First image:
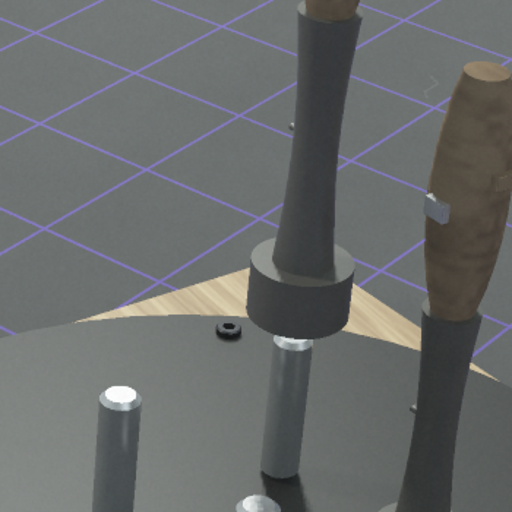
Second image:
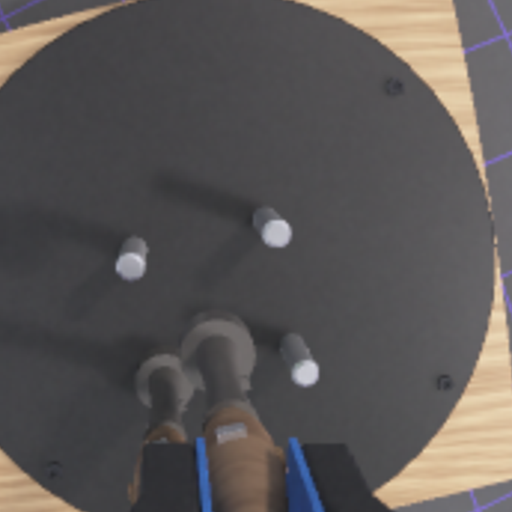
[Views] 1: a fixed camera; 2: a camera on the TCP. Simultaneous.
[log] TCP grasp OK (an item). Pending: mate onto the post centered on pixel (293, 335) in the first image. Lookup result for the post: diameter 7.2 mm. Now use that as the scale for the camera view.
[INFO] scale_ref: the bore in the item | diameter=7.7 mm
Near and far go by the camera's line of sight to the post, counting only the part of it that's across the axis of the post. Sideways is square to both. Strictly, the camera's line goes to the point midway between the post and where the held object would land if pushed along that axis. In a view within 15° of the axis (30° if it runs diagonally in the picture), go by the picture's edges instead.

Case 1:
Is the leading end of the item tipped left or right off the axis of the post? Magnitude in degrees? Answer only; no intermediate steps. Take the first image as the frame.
0 deg
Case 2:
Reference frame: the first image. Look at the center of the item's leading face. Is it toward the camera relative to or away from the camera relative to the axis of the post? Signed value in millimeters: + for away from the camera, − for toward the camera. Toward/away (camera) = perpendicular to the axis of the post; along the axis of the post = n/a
-29
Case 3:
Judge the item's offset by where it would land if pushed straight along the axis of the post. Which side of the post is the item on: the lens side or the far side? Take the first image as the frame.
the lens side
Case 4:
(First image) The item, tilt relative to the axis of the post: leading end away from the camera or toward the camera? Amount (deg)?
0 deg
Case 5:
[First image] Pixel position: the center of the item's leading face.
[297, 313]
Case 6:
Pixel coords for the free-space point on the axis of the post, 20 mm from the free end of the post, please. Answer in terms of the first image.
[304, 238]
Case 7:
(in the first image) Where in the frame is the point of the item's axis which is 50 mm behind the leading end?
[327, 35]
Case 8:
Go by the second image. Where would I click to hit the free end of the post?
[305, 374]
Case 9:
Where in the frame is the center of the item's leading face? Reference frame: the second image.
[215, 345]
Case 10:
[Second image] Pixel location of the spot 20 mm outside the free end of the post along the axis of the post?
[318, 399]
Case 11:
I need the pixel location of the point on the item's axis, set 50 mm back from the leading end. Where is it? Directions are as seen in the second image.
[229, 419]
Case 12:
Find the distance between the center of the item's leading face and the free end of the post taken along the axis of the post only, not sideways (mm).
21 mm
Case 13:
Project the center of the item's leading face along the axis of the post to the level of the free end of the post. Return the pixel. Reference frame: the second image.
[210, 322]
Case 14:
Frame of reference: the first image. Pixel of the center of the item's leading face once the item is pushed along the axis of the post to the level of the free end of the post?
[285, 422]
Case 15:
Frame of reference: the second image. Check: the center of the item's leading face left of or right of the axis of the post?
left
